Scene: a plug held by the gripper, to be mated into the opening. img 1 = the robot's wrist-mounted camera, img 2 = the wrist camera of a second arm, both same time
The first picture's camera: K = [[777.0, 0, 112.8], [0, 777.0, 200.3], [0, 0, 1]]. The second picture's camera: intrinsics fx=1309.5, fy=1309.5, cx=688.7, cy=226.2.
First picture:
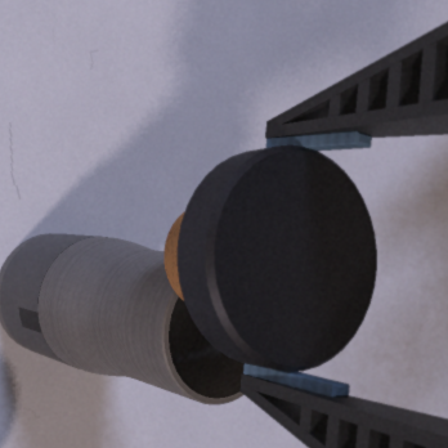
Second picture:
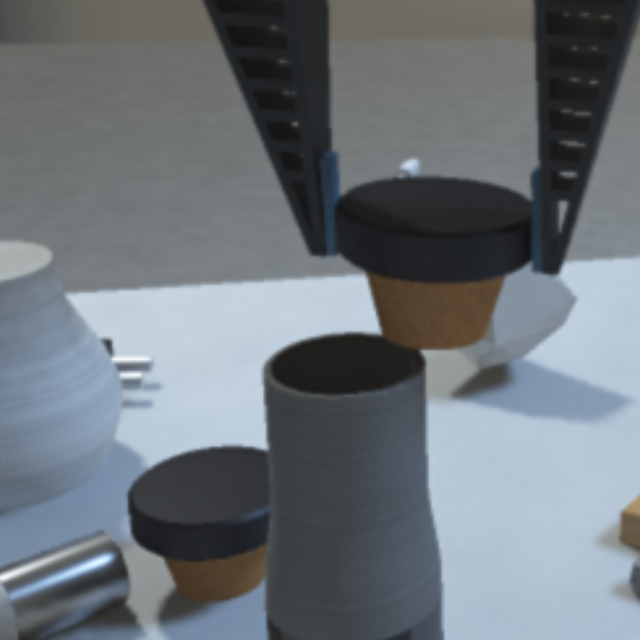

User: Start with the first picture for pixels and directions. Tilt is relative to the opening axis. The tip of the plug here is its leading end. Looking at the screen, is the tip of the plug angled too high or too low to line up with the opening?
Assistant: Too low

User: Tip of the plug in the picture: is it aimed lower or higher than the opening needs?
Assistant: lower

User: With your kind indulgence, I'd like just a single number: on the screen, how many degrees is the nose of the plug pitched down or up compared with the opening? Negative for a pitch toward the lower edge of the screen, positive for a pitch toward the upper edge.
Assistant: -2.7°

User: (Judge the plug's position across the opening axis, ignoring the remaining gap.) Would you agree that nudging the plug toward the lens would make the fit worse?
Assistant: Yes

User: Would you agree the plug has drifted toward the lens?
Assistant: Yes

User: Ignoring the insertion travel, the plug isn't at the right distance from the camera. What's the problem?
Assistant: It's too close to the camera.

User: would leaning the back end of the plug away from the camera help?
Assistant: yes

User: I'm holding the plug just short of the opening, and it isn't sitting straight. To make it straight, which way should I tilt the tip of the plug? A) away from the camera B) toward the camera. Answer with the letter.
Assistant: B

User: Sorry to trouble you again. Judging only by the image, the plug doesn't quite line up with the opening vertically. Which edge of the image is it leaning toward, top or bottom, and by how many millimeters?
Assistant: Top, 15 mm
